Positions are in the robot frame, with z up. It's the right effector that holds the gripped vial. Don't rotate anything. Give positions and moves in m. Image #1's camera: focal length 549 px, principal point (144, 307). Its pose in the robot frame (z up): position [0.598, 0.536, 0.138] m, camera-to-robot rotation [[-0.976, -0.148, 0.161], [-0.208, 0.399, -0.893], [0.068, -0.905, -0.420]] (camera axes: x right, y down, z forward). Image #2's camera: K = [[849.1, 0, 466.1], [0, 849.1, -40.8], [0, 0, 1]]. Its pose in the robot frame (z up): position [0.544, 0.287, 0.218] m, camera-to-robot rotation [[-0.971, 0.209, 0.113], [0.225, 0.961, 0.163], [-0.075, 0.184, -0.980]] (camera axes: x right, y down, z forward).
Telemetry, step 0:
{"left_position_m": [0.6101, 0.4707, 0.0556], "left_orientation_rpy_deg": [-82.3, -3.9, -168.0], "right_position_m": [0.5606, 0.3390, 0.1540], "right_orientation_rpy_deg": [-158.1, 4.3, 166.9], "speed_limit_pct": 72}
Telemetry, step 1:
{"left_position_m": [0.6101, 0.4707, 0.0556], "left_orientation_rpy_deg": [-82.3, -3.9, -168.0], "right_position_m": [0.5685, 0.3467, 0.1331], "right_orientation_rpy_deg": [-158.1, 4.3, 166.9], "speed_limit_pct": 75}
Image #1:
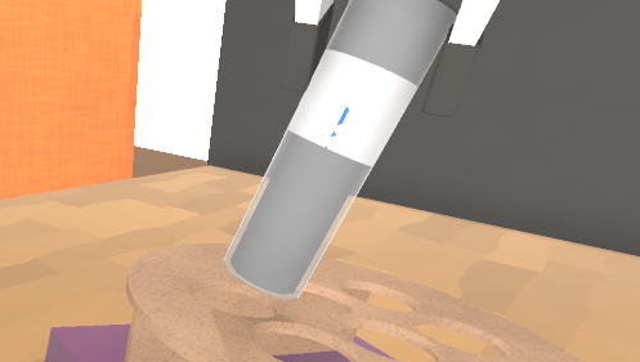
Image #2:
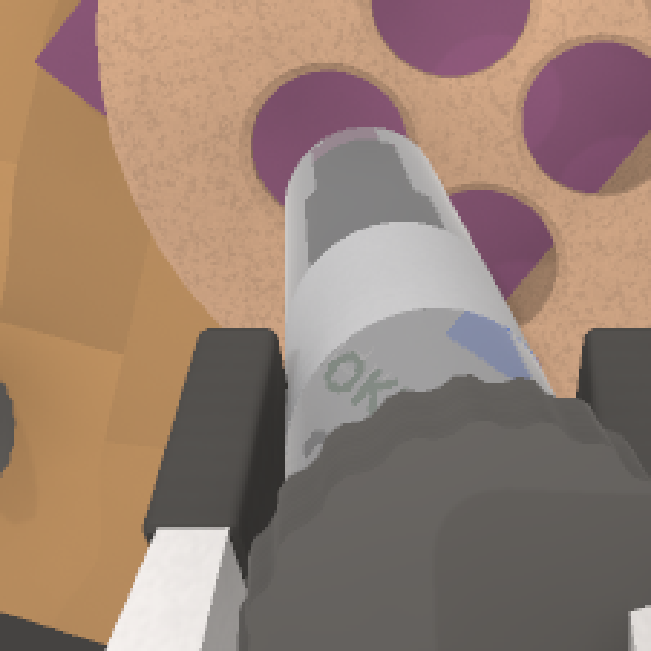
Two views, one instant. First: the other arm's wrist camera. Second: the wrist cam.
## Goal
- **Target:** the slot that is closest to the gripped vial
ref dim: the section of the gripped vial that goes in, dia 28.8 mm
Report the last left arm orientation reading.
[-82.3, -3.9, -168.0]
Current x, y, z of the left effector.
[0.6101, 0.4707, 0.0556]
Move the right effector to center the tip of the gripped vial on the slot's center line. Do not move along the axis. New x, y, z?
[0.5753, 0.3391, 0.1332]
